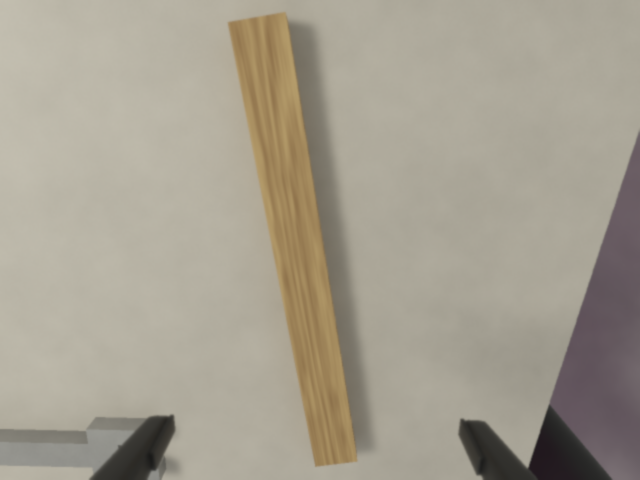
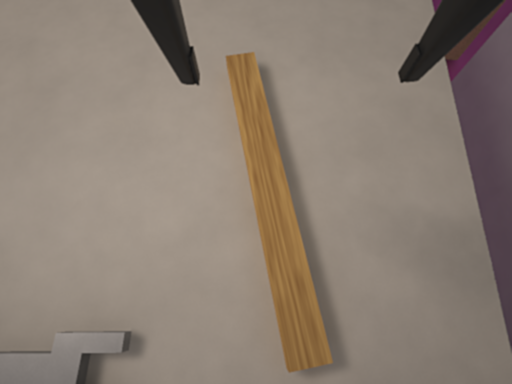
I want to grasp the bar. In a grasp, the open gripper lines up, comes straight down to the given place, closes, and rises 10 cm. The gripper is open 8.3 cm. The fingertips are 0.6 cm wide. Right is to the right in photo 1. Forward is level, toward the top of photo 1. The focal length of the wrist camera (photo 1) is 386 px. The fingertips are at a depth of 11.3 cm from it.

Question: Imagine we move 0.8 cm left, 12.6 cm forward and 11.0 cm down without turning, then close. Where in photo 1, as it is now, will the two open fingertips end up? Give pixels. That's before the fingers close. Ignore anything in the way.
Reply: (215, 36) and (389, 39)

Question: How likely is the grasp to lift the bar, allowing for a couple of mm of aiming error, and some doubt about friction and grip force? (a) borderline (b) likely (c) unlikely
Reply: b
